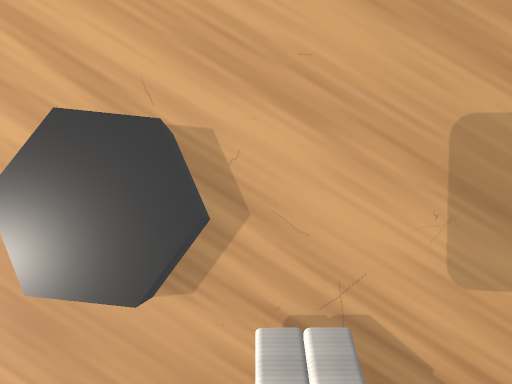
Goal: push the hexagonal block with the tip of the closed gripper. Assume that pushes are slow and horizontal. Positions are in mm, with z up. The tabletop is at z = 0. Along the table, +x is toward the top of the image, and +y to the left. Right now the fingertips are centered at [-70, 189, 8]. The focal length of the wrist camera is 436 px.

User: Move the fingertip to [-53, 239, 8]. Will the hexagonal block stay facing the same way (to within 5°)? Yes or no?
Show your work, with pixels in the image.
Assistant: The push goes from [302, 345] to [74, 264].
In the image, it goes mostly left.
The center of mass is at [106, 207].
The push's line passes below the center of mass.
Pushing left, below the center of mass, turns it clockwise.
Answer: No
